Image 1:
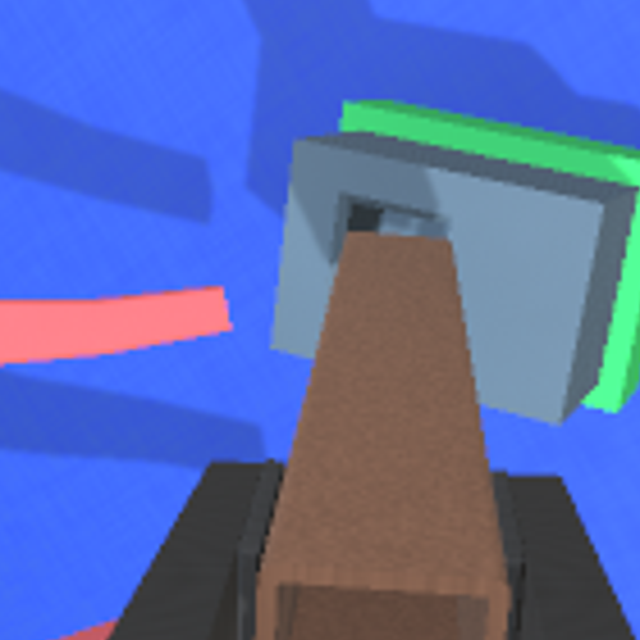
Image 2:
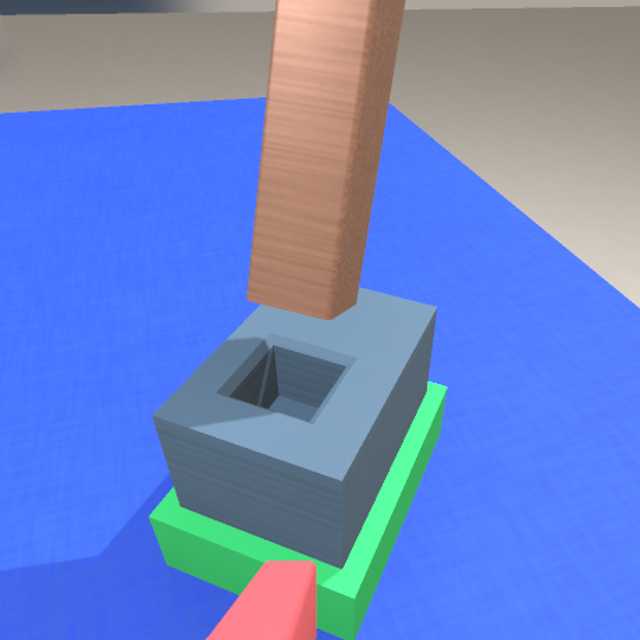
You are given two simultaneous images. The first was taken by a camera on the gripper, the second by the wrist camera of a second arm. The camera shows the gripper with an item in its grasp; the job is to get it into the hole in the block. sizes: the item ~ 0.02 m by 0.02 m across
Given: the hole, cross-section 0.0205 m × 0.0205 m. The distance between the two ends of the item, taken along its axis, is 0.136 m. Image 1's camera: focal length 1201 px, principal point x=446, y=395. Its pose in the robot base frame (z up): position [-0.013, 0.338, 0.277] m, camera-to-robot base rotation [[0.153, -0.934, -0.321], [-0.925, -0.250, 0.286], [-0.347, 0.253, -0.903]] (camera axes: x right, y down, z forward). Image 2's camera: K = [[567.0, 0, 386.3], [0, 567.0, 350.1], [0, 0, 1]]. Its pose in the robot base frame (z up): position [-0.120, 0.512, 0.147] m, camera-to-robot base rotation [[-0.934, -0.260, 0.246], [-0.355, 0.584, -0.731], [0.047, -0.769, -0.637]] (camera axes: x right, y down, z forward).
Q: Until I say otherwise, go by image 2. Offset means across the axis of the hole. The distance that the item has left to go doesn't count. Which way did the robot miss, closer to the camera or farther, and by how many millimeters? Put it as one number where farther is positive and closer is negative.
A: +7 mm
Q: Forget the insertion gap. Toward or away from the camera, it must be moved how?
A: Toward the camera
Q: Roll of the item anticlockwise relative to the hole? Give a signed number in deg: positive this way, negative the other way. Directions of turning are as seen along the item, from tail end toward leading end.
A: 4
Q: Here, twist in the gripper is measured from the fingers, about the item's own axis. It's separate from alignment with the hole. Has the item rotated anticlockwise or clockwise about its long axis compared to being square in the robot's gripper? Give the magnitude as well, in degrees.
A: Clockwise, 2°
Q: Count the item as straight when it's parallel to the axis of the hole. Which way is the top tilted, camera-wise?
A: Away from the camera.
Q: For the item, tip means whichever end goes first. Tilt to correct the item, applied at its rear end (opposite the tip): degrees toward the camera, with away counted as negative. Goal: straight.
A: 20°
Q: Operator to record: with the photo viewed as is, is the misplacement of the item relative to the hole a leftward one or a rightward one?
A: Rightward
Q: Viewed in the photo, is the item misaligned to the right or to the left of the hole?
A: Right
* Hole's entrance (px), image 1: x=385, y=263
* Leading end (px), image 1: x=395, y=286
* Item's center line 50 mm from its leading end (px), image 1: x=391, y=366
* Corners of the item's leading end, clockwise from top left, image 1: x=345, y=230, x=453, y=239, x=443, y=341, x=338, y=333
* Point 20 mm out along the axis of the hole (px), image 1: x=343, y=279
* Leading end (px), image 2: x=304, y=301
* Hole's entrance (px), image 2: x=289, y=374
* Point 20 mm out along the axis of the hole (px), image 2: x=283, y=305
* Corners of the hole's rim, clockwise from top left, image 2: x=273, y=339, x=346, y=360, x=308, y=415, x=228, y=390
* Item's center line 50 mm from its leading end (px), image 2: x=335, y=65
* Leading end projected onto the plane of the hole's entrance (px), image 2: x=307, y=353
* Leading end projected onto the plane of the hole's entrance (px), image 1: x=425, y=273
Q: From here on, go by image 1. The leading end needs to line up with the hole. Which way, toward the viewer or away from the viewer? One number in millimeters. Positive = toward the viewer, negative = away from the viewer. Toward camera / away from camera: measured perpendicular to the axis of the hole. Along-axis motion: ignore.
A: -7
